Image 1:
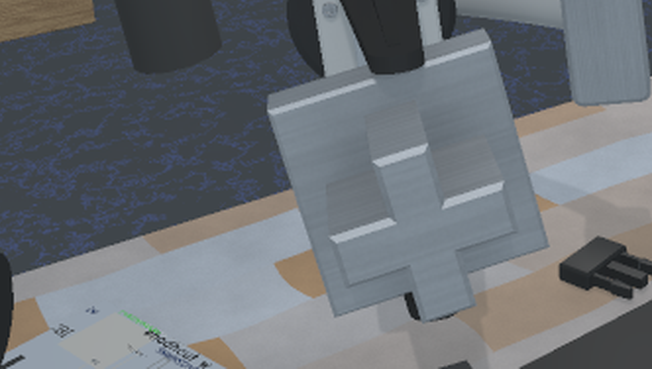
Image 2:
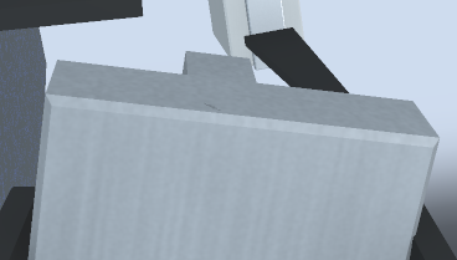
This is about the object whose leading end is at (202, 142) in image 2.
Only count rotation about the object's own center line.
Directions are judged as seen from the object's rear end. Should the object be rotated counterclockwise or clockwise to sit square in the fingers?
counterclockwise
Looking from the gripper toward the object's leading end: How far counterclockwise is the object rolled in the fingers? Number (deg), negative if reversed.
-8
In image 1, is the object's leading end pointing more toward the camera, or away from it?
toward
